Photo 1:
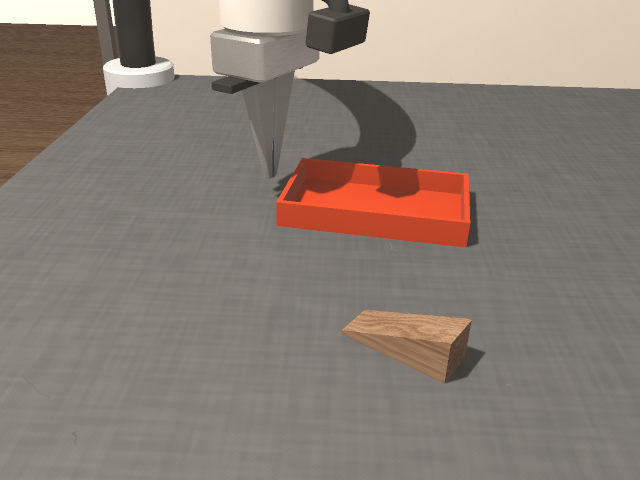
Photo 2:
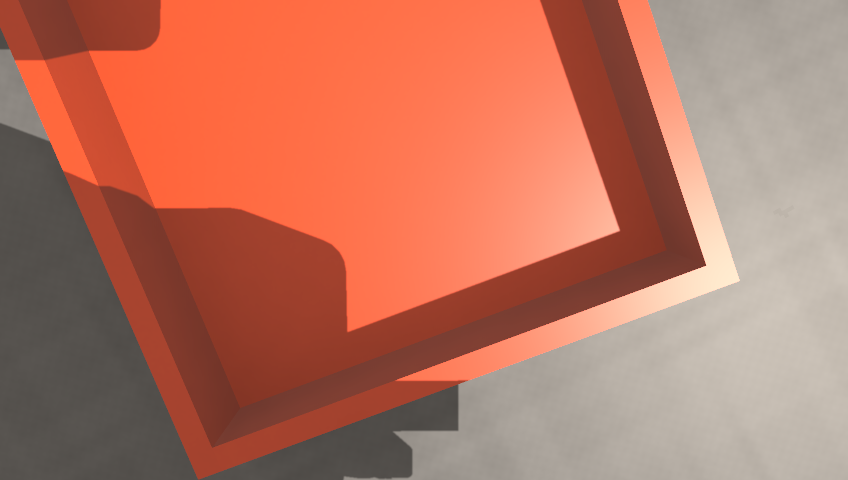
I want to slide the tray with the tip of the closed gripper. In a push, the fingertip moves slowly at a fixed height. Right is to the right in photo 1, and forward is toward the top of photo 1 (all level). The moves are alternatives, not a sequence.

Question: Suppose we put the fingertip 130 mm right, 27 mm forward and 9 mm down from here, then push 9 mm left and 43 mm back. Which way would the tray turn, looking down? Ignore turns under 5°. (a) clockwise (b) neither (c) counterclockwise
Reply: a

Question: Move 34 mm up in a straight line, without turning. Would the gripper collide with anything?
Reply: No.

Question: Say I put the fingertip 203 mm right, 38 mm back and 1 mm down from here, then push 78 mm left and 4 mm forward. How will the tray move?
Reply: It slides along with almost no turn.

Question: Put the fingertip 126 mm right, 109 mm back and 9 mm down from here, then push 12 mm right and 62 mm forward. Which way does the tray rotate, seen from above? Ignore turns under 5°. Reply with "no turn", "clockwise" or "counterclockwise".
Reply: counterclockwise

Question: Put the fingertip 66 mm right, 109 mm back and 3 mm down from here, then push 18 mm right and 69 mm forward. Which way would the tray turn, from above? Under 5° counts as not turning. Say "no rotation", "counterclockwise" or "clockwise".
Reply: no rotation

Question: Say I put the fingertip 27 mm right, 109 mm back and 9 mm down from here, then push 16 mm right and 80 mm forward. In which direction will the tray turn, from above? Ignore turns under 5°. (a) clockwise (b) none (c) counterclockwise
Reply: a

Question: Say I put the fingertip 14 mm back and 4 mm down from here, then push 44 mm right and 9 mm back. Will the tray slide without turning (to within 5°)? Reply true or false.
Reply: true
